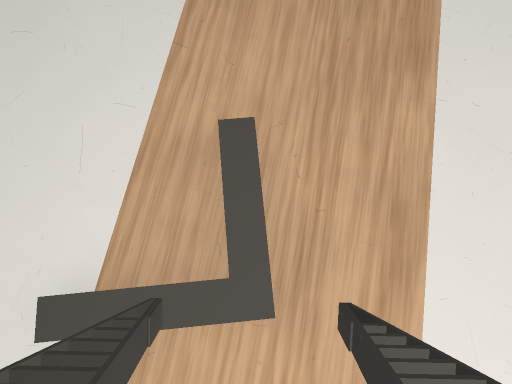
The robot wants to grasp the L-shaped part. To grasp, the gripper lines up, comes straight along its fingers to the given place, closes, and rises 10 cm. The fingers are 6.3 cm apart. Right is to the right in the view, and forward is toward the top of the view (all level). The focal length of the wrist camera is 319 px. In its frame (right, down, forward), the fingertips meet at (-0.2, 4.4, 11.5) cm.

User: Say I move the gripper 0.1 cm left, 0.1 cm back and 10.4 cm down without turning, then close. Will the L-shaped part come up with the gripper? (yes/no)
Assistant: no
